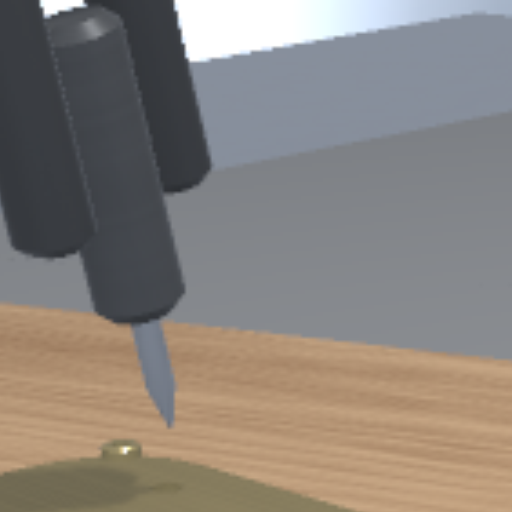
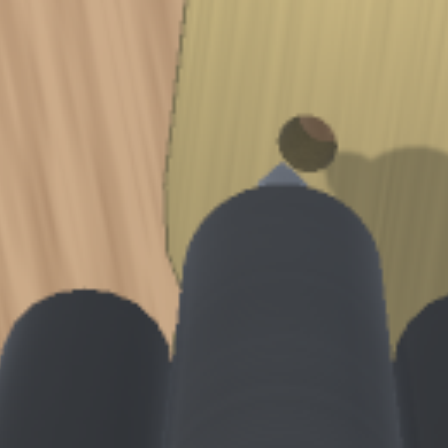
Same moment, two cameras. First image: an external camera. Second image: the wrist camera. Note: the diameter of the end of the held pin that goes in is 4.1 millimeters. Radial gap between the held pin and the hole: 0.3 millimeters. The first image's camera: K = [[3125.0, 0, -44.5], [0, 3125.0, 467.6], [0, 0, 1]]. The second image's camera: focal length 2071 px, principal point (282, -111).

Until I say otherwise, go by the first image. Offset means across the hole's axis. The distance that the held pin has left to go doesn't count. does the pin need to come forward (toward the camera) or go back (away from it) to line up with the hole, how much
back, 1.0 mm

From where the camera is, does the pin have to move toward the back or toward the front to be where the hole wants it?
back

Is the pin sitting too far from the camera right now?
No

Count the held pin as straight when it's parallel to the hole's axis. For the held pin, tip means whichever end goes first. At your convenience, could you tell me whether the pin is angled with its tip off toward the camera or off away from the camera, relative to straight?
Away

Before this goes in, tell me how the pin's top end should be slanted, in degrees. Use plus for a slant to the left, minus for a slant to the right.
-10°

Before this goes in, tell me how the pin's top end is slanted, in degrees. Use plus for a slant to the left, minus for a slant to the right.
+10°

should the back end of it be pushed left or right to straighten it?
right

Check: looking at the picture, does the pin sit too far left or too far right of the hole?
Too far right
